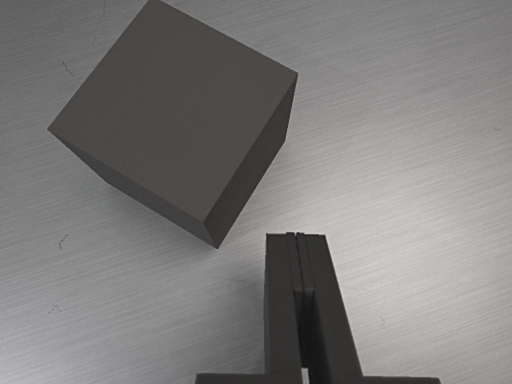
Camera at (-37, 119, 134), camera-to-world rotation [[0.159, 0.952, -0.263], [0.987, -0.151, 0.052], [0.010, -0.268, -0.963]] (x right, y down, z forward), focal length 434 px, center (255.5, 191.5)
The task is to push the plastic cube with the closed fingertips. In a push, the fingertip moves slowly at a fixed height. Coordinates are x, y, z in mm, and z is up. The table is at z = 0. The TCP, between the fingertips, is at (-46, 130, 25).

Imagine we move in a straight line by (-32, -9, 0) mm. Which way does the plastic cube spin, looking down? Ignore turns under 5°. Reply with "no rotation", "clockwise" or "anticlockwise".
anticlockwise

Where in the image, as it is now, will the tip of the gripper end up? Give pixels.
(238, 154)

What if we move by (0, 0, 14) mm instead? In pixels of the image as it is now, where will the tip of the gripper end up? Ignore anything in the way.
(298, 262)

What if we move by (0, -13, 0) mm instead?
(242, 276)

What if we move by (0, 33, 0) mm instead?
(421, 247)

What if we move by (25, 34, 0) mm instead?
(451, 351)
